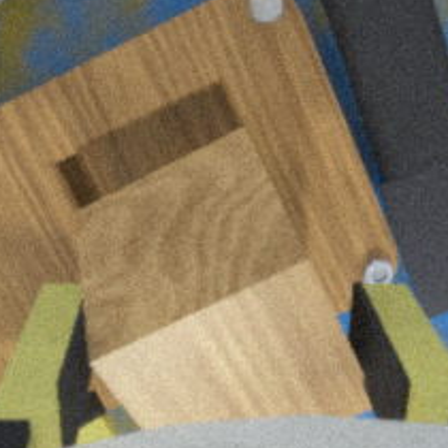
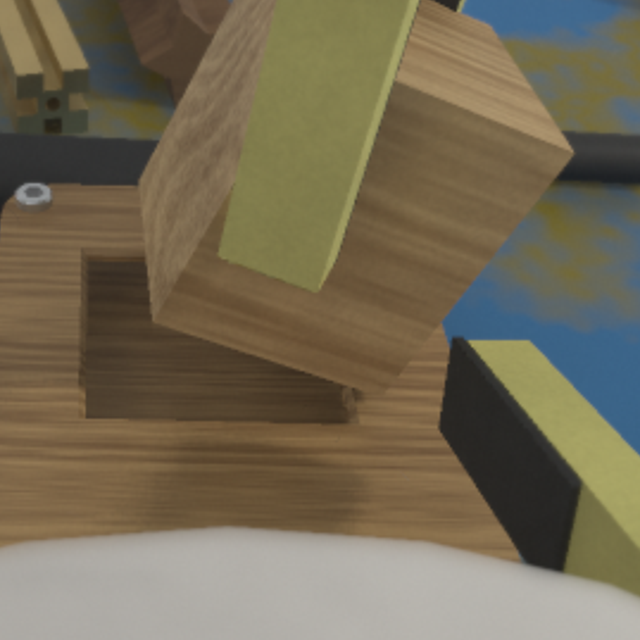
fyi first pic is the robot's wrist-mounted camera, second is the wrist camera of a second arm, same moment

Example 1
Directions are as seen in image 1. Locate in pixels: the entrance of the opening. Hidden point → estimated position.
(176, 207)

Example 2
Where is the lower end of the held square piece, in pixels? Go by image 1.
(197, 239)

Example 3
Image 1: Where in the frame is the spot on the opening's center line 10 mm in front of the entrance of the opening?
(174, 219)

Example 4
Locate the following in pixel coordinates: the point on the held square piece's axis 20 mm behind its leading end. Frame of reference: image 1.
(216, 299)

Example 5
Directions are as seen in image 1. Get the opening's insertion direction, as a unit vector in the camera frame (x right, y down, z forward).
[0.03, -0.34, 0.94]

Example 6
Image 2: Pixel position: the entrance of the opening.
(209, 328)

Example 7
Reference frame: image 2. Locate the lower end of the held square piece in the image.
(253, 283)

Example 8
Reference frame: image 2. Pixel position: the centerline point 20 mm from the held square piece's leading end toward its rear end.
(322, 176)

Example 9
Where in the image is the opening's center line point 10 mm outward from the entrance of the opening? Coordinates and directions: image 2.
(215, 277)

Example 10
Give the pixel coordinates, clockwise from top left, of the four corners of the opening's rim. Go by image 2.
(87, 251), (315, 256), (352, 419), (85, 413)

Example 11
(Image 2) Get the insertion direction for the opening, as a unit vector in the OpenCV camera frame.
[-0.01, 0.73, 0.68]

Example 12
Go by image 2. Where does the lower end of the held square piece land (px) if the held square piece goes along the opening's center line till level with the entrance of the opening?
(247, 321)

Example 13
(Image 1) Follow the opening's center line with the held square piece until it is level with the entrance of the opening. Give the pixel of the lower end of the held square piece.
(198, 229)

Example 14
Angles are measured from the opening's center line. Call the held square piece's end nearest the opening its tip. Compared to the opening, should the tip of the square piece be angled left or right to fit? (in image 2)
Right.

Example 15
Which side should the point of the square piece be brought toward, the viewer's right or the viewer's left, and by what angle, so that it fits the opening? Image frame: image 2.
The viewer's right, 21°

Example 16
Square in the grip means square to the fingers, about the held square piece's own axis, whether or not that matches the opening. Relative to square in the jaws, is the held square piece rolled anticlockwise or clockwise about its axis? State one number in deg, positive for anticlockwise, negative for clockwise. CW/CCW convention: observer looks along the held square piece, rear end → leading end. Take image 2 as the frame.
25

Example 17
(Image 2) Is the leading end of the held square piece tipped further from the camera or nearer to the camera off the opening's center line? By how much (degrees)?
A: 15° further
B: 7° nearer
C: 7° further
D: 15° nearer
B

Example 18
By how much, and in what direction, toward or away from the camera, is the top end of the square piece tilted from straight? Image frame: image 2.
7° away from the camera

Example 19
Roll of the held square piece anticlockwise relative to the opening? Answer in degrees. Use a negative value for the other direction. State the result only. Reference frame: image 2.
1

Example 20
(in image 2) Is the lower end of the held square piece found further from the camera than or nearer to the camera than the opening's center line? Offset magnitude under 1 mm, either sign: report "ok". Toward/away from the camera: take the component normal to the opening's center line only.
Further

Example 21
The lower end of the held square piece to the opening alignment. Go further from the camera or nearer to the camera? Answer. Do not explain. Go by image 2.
Nearer
